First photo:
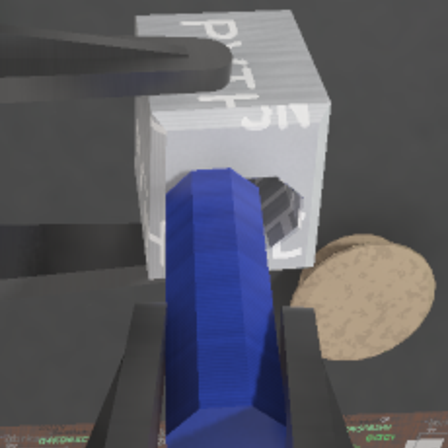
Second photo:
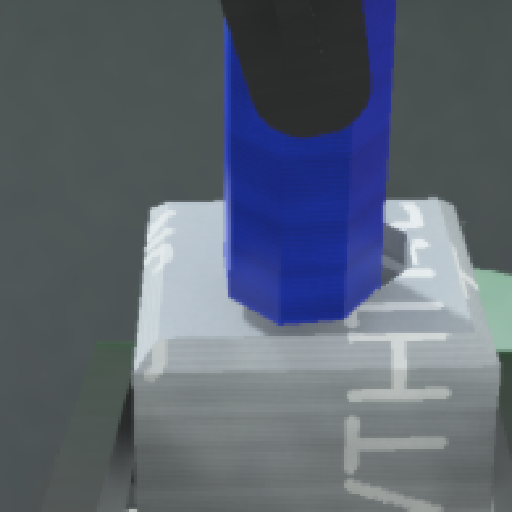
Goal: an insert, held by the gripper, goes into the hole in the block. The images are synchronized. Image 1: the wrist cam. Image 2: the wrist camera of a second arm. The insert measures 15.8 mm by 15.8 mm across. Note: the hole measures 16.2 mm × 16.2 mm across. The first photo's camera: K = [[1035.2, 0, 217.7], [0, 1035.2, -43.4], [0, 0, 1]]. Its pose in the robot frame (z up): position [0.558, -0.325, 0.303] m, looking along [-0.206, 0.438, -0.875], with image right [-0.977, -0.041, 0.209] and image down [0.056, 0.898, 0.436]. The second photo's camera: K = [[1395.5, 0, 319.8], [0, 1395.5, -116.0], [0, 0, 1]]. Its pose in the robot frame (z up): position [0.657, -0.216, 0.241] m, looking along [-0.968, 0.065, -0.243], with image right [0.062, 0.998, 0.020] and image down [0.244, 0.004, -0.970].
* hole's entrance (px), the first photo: [255, 216]
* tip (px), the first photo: [213, 206]
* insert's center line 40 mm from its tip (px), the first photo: [224, 397]
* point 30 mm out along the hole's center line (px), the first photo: [290, 347]
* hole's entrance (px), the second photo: [338, 246]
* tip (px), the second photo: [301, 271]
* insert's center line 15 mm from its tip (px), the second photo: [304, 152]
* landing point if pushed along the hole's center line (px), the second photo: [300, 288]
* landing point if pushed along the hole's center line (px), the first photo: [211, 198]

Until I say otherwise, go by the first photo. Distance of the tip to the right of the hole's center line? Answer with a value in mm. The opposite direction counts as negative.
-6.6

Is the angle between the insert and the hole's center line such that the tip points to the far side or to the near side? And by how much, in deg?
far side, 1 deg

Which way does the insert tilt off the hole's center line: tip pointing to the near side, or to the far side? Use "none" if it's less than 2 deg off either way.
none

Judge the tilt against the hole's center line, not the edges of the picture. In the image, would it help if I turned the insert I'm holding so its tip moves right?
No

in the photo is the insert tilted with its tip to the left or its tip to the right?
right

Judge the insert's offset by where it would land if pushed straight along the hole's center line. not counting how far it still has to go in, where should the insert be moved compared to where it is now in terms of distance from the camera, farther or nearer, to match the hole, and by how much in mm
farther, 6.3 mm

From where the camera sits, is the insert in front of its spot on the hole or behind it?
in front
